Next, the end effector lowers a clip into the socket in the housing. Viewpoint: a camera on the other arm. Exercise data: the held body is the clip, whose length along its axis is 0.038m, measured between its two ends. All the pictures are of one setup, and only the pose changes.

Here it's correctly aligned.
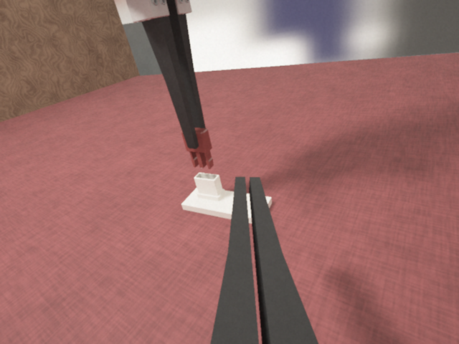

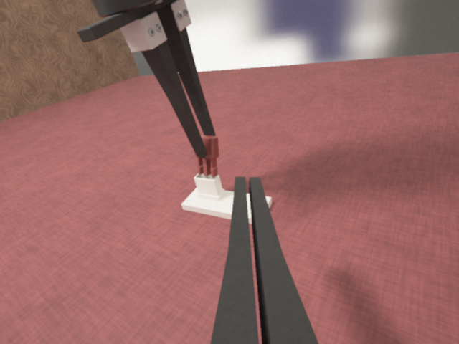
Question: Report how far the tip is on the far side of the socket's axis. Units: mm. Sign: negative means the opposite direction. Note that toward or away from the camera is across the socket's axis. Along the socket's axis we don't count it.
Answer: -2

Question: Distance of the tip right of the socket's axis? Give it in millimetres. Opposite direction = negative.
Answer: 2

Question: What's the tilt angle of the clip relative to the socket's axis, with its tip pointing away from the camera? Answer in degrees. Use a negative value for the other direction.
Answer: -14

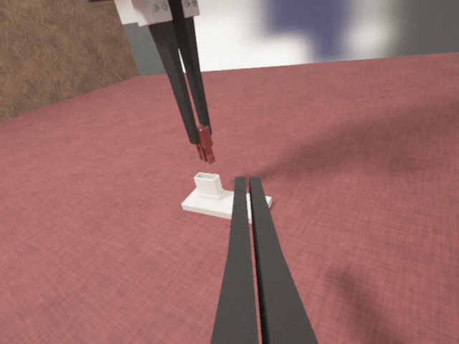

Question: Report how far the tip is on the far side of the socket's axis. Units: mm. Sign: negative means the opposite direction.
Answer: 15

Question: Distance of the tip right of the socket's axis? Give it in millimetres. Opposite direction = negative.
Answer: 5

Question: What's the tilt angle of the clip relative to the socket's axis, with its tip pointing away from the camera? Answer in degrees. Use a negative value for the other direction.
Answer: -1

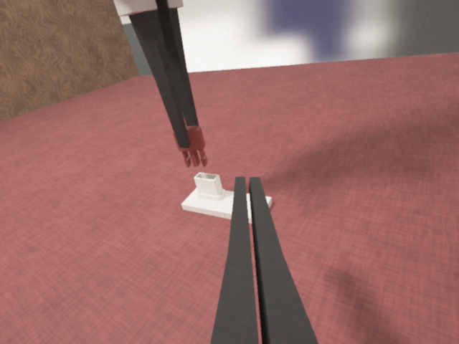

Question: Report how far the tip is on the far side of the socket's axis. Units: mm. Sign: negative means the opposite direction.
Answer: -3

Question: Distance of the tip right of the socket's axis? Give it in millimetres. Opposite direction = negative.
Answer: -6

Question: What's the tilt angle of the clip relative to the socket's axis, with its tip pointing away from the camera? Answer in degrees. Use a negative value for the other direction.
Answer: 2

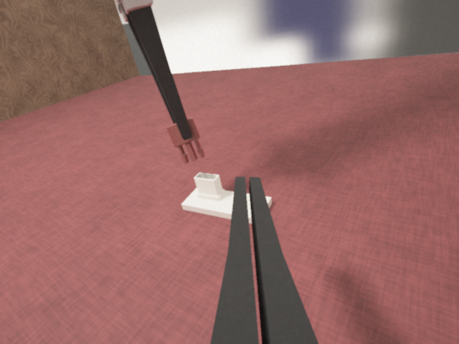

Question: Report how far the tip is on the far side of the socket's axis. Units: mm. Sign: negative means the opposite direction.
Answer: 2

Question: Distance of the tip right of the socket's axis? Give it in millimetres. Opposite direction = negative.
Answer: -6

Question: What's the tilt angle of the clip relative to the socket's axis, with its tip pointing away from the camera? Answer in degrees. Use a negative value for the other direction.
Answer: -17

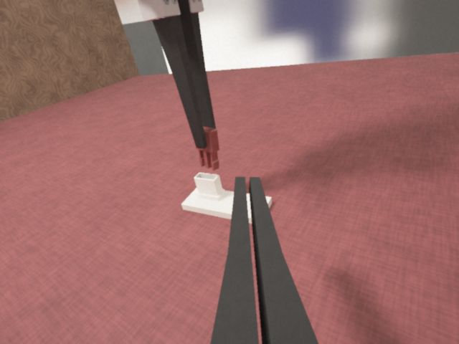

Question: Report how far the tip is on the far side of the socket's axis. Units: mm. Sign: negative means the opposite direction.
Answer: -4

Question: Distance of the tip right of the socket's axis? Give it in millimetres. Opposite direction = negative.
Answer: 5

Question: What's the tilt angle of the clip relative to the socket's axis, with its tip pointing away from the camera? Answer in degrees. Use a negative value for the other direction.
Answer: -6

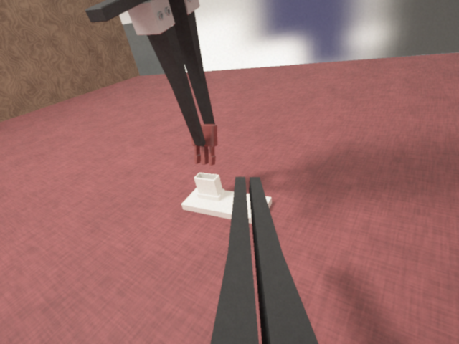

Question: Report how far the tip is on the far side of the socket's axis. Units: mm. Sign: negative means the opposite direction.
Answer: 2

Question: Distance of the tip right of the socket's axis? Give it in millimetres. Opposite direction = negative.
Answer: 2

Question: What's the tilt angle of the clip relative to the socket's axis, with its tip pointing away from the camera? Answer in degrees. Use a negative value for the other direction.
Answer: -17
